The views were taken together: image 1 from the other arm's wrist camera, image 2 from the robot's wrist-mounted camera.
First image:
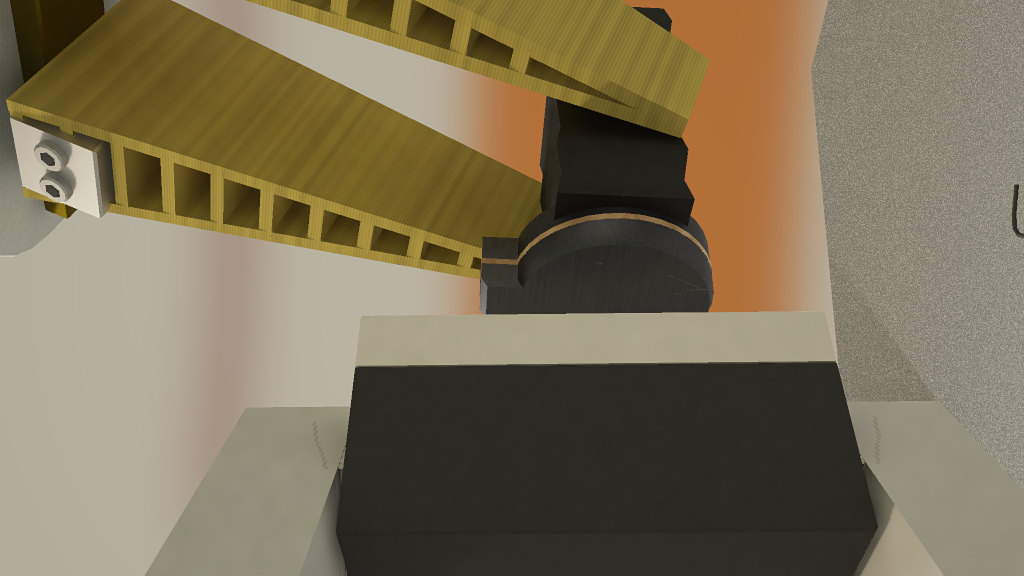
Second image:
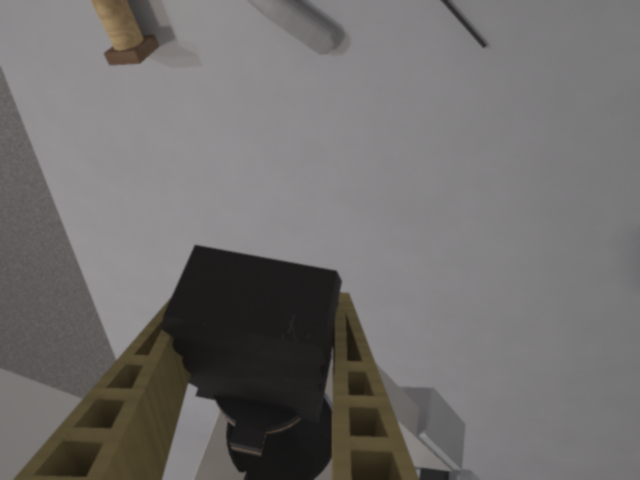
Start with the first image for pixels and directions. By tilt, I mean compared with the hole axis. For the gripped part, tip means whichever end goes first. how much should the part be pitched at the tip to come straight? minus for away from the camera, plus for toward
+2°
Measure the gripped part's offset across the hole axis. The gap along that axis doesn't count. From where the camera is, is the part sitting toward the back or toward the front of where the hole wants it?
back
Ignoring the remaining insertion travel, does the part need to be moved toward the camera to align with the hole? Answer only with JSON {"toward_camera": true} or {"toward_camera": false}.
{"toward_camera": true}
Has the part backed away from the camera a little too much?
Yes
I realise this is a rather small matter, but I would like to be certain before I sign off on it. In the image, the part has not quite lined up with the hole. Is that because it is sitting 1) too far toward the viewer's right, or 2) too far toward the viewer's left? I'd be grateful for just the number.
1
